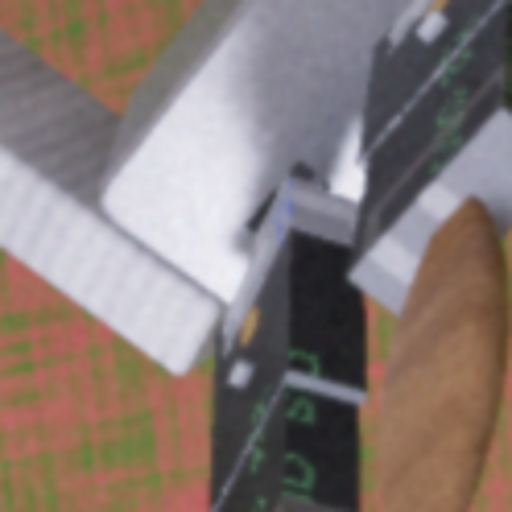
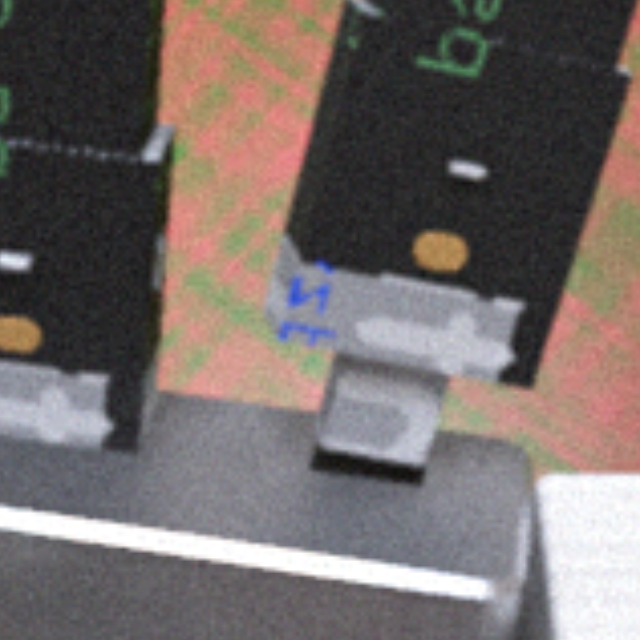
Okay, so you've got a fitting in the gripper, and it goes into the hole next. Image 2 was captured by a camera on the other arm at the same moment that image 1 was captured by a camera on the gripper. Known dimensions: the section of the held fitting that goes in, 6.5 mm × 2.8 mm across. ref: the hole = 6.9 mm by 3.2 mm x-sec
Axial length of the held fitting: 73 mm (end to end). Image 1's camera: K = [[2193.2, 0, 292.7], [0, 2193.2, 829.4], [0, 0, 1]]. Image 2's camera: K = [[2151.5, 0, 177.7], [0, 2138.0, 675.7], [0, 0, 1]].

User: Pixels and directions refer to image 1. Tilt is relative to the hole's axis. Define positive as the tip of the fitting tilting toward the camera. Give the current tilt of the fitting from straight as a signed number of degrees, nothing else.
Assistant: 12.6

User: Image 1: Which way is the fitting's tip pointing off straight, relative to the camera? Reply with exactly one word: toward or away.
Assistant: toward

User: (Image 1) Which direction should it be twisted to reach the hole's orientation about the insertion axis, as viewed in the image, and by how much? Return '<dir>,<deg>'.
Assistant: clockwise,15.7

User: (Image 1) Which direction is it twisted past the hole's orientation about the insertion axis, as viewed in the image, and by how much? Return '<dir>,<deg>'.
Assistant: counterclockwise,15.7

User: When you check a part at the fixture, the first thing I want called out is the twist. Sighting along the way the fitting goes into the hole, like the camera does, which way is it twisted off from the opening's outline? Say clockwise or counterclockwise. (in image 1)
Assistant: counterclockwise

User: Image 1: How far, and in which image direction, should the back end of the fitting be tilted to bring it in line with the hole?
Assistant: 7.4° to the left

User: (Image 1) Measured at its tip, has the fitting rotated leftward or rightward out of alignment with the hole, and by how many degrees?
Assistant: Leftward, 7.4°
